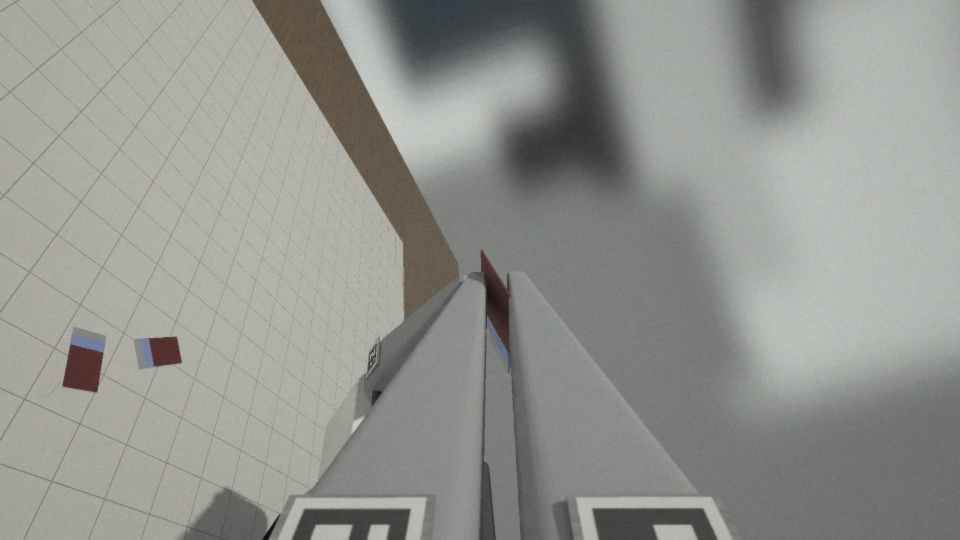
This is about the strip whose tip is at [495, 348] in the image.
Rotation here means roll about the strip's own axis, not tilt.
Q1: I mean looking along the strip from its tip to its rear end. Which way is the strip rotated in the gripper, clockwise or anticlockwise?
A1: clockwise

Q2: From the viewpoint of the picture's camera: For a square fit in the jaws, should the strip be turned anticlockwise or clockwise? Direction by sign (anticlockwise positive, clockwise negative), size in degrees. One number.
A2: -23

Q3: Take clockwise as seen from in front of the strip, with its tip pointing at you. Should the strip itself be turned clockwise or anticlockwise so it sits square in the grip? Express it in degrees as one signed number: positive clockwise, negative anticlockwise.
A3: -23
